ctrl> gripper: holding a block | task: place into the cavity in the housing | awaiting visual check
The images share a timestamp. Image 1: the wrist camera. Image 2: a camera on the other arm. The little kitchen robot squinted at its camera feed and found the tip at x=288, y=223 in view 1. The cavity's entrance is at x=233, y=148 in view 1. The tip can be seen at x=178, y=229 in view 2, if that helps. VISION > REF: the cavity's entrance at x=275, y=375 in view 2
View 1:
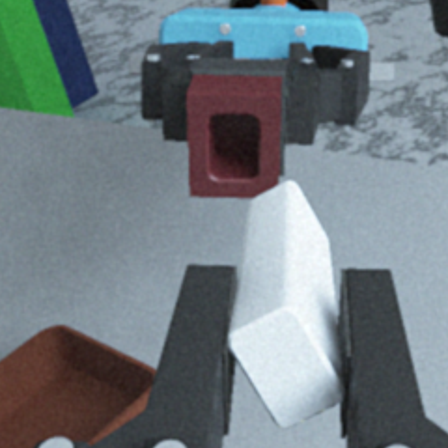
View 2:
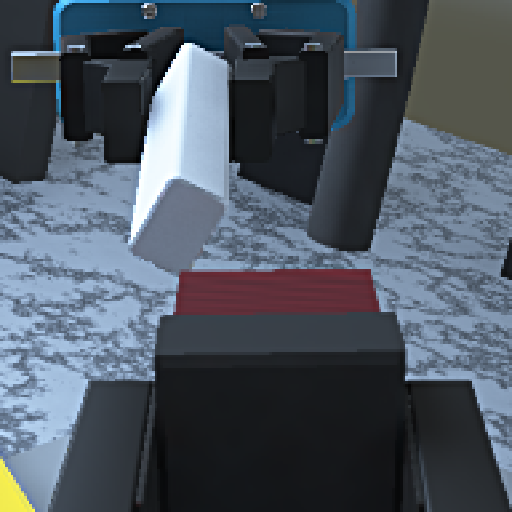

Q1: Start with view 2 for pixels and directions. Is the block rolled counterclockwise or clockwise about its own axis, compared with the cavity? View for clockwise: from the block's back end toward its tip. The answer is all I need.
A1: counterclockwise
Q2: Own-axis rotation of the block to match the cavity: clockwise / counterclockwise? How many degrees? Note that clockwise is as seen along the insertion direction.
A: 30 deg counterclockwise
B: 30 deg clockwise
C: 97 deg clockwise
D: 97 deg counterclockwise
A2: B
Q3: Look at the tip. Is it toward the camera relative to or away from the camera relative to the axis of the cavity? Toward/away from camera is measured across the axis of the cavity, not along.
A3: toward
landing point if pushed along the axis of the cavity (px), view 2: x=158, y=351
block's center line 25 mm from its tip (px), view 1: x=288, y=262
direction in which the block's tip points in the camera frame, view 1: [-0.01, -0.21, 0.98]
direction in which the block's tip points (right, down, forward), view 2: [0.03, 0.46, -0.88]
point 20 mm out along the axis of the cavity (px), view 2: x=273, y=320
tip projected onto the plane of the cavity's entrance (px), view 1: x=291, y=136
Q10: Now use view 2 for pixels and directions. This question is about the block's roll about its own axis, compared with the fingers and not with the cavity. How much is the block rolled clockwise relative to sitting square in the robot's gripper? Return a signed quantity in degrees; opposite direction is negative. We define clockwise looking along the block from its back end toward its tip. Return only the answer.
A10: -30
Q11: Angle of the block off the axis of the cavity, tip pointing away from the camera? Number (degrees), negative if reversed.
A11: 10
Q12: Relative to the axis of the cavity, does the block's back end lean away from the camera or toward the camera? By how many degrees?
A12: 10 deg toward
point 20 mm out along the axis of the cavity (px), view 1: x=228, y=177
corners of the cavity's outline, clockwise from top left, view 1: x=208, y=114, x=258, y=115, x=258, y=180, x=209, y=179
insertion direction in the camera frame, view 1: [0.00, -0.37, 0.93]
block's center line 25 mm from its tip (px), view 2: x=183, y=169
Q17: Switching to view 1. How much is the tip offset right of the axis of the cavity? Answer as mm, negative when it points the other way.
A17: 17
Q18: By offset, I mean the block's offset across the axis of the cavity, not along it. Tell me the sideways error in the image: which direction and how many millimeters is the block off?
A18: Right, 17 mm
